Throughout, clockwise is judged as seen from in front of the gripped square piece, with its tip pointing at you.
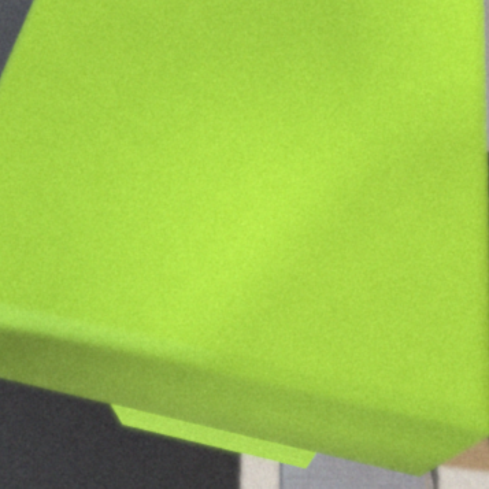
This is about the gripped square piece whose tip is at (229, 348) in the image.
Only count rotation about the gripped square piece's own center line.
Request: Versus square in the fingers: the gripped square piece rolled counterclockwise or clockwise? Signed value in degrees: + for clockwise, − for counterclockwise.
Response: -11
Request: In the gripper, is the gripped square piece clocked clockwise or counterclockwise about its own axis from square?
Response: counterclockwise
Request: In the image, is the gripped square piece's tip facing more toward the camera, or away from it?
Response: away
